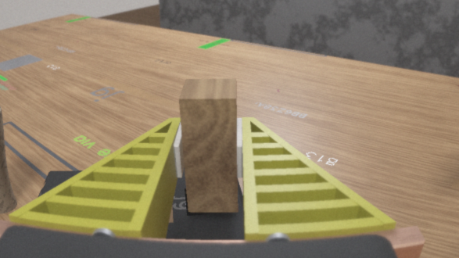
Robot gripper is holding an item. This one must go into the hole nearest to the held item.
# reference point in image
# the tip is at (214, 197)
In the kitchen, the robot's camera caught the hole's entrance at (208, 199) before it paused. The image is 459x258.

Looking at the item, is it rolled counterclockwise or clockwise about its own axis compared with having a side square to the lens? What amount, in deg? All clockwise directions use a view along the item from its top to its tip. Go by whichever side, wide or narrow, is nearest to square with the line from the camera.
clockwise, 4.6°
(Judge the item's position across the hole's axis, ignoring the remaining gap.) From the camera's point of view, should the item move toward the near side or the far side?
Toward the far side.
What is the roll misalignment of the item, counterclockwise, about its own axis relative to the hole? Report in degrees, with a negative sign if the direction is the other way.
-9.6
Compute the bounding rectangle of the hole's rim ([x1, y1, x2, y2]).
[184, 184, 234, 216]
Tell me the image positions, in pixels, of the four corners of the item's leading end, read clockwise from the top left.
(193, 184), (237, 184), (237, 212), (188, 212)
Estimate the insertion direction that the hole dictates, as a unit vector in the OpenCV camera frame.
[0.02, 0.96, 0.26]
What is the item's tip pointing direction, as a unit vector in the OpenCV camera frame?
[0.02, 0.96, 0.26]
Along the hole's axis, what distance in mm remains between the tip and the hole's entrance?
6.3 mm
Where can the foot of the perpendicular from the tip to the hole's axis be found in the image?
(207, 187)
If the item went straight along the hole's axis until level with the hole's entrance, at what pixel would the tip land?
(214, 210)
